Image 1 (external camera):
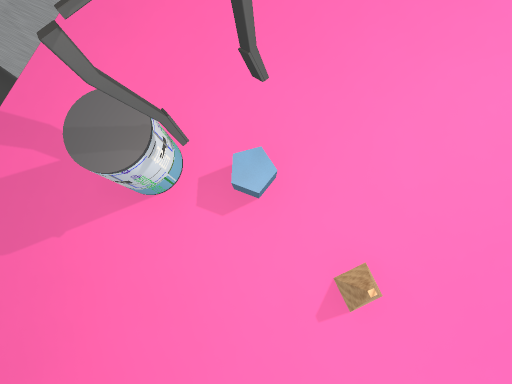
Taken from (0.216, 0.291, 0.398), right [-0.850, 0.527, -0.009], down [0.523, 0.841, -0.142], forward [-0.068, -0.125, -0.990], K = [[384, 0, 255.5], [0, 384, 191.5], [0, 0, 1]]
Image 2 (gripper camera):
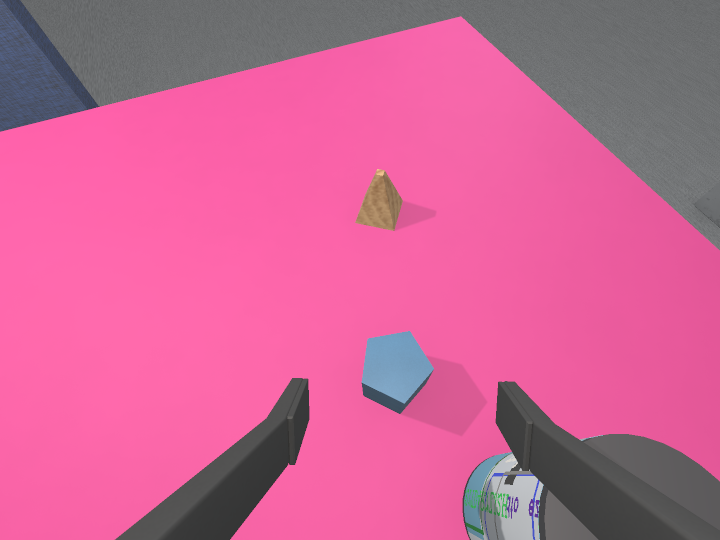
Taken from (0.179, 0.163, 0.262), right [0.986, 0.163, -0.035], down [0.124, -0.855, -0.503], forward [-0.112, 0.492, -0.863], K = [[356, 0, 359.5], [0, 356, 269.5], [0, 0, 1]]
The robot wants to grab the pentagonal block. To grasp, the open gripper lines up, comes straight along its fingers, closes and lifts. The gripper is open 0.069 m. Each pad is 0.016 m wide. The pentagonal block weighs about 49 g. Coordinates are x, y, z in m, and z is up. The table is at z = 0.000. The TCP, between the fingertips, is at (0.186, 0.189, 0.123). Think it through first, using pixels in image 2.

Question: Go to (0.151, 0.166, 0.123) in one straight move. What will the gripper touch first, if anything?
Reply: Path of the gripper's tip: (401, 400) to (296, 451)
Height above the table: 0.123 m to 0.123 m
Nothing is in the way.
Answer: Nothing
